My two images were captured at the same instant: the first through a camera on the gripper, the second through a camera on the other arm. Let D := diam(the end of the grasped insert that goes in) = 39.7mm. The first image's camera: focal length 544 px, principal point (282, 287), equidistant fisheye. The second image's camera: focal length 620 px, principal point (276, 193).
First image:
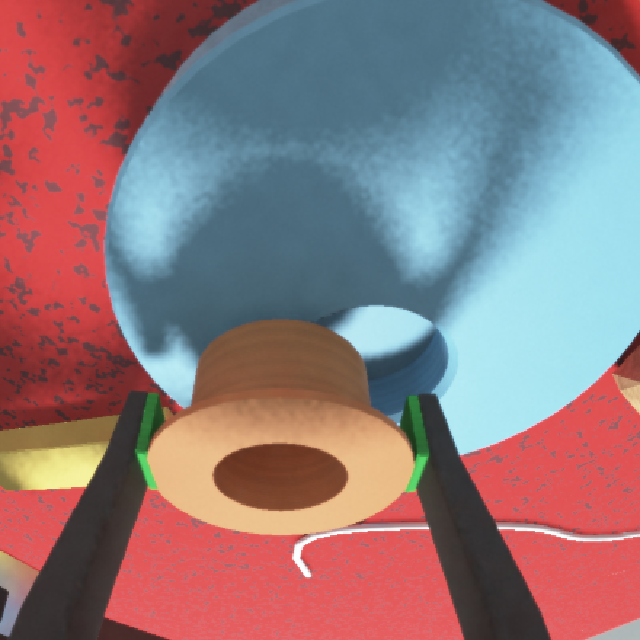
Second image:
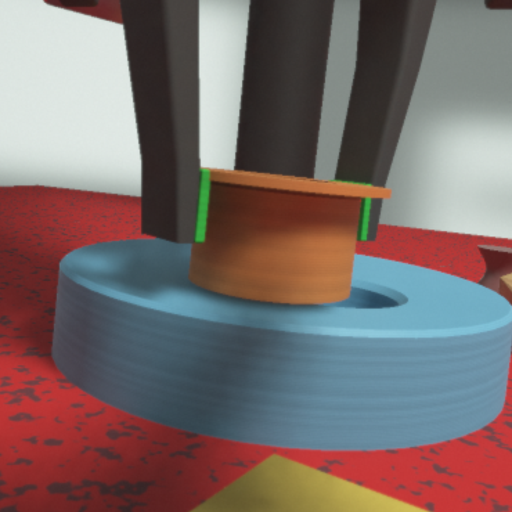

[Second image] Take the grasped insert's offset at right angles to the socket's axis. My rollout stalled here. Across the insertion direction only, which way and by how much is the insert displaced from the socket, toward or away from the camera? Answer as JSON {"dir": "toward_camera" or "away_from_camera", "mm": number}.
{"dir": "toward_camera", "mm": 14.6}

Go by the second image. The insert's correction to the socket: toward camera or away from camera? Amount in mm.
Away from camera, 14.6 mm.

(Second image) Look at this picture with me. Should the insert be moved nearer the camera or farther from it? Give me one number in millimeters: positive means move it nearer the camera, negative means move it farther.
-14.6 mm

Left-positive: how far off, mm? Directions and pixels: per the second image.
14.3 mm

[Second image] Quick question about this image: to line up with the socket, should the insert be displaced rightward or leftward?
It should be displaced rightward.
